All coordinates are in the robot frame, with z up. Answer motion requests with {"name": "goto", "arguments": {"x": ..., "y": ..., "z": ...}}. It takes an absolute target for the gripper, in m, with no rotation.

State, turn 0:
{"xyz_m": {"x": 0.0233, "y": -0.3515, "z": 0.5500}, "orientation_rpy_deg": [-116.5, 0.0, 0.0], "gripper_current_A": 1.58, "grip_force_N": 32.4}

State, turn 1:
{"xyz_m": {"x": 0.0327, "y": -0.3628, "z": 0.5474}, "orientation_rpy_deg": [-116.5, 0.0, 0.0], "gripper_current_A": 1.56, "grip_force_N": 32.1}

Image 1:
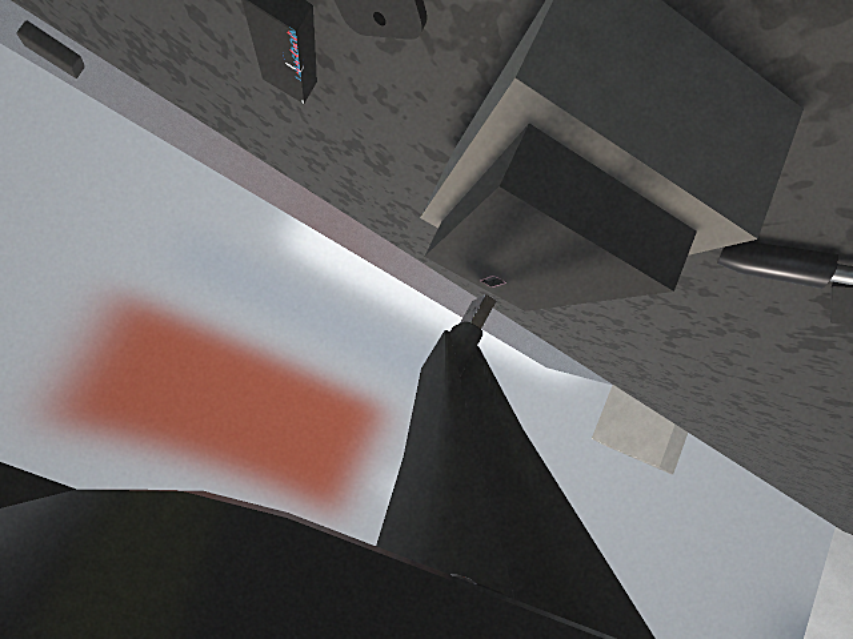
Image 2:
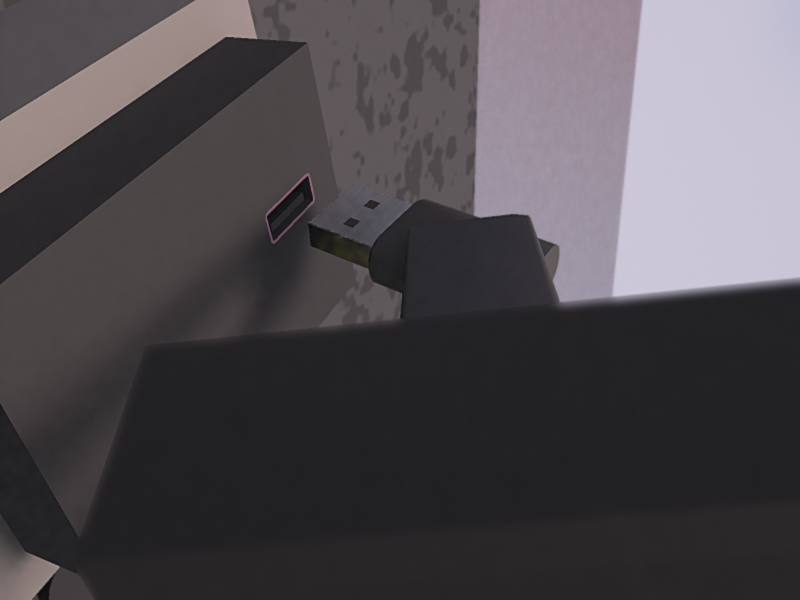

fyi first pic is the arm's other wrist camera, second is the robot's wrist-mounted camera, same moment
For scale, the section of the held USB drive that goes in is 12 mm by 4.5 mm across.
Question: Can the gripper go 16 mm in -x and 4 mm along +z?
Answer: {"name": "goto", "arguments": {"x": 0.0167, "y": -0.3628, "z": 0.5514}}

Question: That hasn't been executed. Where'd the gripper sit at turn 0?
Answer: {"x": 0.0233, "y": -0.3515, "z": 0.5500}
